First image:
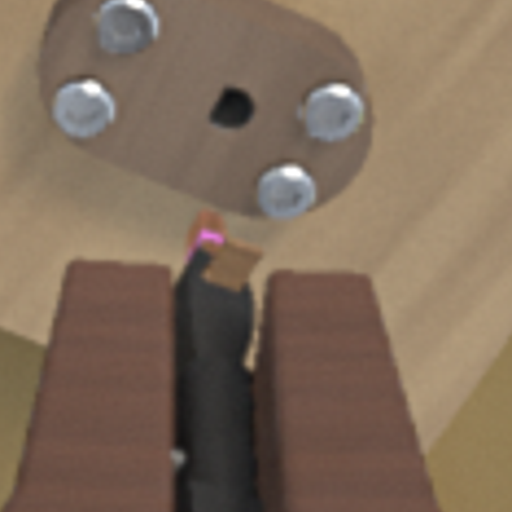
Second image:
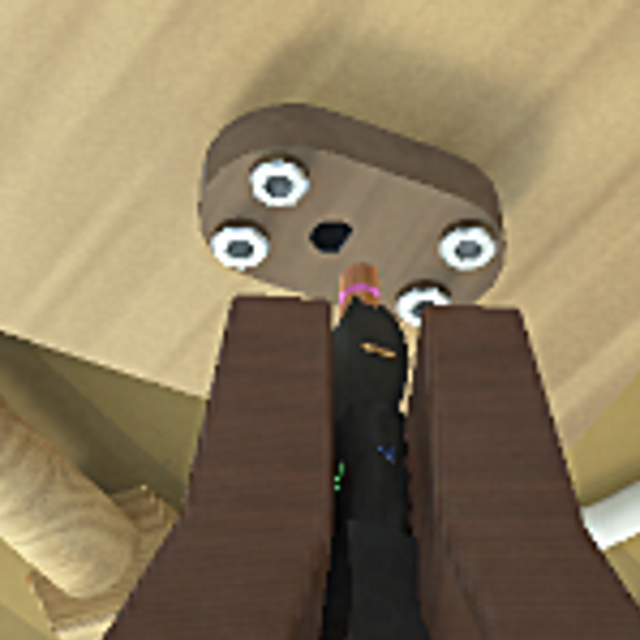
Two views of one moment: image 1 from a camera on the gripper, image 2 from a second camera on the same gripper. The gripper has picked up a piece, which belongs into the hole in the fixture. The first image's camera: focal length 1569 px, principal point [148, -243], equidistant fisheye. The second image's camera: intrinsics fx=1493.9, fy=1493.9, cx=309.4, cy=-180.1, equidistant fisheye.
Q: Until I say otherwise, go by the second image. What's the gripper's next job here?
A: Swing the piece's tail end 5.7° away from the camera, pivoting on its tip. Move the piece 2 mm left and 5 mm away from the camera. Then push it straight in.
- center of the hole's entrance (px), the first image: [230, 108]
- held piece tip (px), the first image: [204, 226]
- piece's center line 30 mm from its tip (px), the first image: [211, 496]
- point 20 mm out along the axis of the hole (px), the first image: [236, 233]
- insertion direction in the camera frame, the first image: [0.02, -0.27, 0.96]
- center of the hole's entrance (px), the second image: [333, 237]
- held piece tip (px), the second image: [360, 278]
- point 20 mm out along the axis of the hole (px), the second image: [335, 394]
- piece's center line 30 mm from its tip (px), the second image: [366, 533]
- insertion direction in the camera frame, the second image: [0.00, -0.46, 0.89]
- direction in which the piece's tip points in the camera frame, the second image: [0.01, -0.37, 0.93]
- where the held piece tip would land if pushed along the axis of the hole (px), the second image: [357, 197]
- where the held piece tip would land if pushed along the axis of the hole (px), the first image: [203, 160]
